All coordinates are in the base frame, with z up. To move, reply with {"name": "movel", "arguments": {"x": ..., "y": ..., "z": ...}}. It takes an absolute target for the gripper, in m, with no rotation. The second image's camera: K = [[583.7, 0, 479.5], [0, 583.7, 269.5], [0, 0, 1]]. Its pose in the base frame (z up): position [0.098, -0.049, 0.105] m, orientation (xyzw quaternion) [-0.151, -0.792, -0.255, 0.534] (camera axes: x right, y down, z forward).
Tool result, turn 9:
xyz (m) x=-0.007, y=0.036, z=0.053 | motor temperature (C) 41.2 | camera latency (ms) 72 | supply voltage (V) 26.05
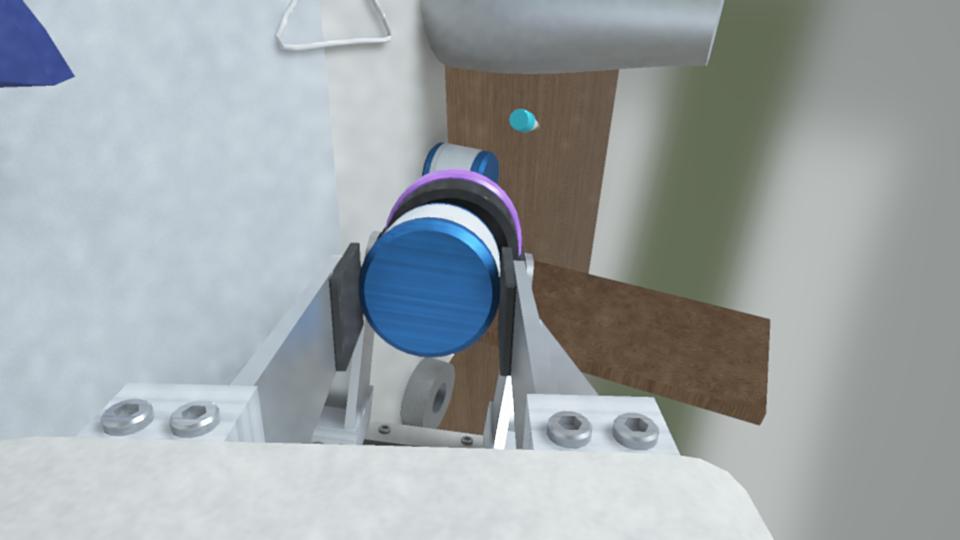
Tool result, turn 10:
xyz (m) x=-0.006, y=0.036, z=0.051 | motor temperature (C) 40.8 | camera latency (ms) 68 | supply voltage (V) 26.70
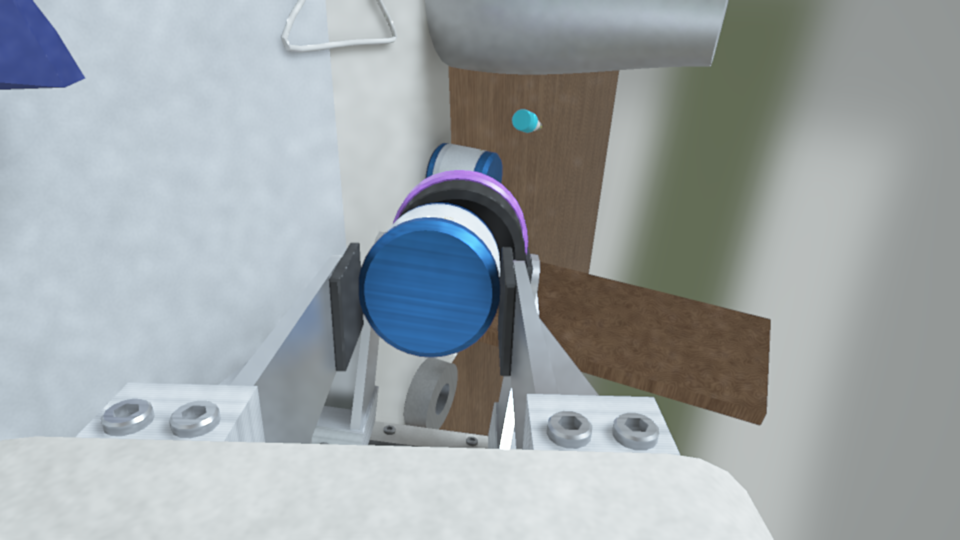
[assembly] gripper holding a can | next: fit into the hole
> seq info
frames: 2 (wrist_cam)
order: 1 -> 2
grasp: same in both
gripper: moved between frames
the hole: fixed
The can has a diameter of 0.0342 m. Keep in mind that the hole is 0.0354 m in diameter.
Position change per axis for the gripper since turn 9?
x=0.001, y=0.000, z=-0.002
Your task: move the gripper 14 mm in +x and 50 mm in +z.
{"name": "movel", "arguments": {"x": 0.008, "y": 0.036, "z": 0.101}}
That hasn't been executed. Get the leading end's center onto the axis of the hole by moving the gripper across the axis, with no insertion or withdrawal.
{"name": "movel", "arguments": {"x": -0.008, "y": 0.036, "z": 0.055}}
